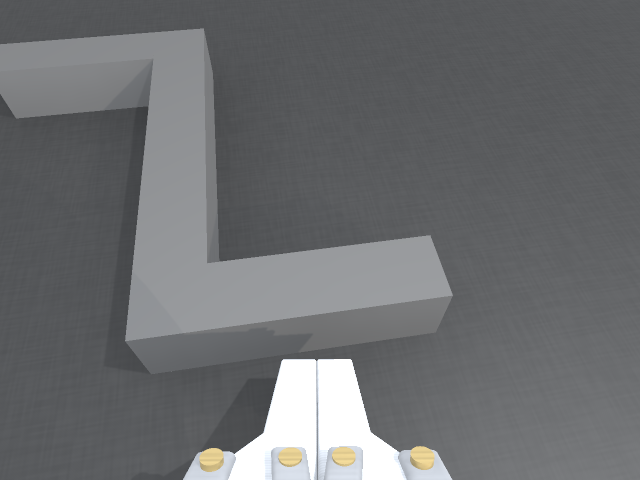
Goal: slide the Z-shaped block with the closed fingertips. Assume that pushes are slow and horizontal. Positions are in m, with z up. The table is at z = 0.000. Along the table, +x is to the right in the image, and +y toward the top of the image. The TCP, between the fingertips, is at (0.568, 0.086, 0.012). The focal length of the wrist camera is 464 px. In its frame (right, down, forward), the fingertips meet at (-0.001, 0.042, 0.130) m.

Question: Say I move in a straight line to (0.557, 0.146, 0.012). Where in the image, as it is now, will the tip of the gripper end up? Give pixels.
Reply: (287, 224)

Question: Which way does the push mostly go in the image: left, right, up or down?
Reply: up

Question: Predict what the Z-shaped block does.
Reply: It slides, and turns counterclockwise by about 10° (seen from above).

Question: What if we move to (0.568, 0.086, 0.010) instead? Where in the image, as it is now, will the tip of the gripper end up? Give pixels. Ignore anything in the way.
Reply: (316, 392)
